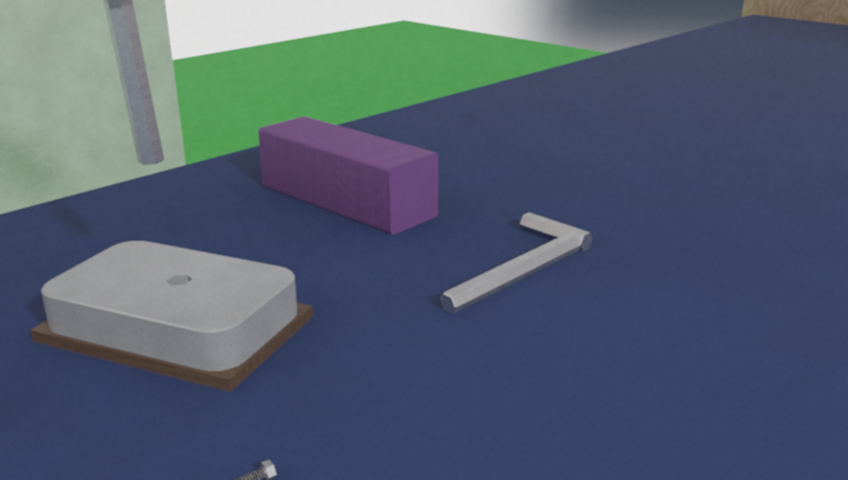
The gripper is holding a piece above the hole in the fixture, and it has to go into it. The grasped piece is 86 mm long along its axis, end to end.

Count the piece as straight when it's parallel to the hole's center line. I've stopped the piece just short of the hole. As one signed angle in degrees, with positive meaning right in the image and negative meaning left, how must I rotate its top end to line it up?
3°
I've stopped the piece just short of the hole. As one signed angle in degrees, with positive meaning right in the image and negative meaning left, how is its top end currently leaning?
-3°
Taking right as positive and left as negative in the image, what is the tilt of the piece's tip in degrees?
3°
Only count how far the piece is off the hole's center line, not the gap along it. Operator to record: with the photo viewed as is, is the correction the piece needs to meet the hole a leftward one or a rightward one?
Rightward
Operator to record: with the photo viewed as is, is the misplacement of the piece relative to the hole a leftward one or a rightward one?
Leftward
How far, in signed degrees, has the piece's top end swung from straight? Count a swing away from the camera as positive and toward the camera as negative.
+2°
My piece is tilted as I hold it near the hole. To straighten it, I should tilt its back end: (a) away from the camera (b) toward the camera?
b
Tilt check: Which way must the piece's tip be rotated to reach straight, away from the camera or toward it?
The tip must be rotated 2° away from the camera.
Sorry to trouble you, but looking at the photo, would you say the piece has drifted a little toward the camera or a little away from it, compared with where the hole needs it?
away
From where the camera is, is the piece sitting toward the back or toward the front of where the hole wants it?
back
